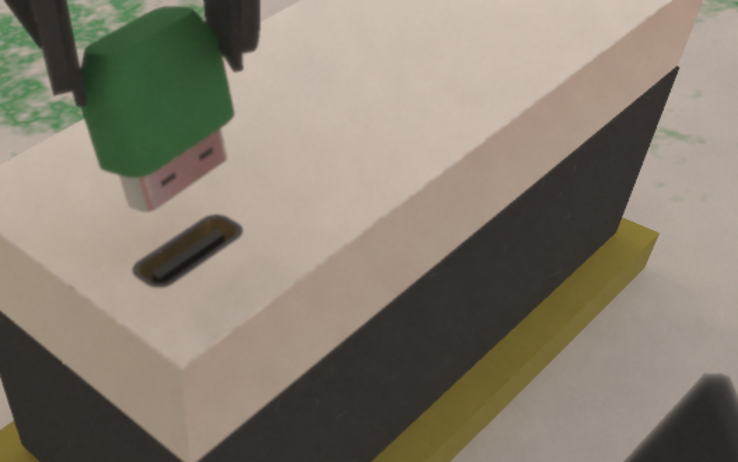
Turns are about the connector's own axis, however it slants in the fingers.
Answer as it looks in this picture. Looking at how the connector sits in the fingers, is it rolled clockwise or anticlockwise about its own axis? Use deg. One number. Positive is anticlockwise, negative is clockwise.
31
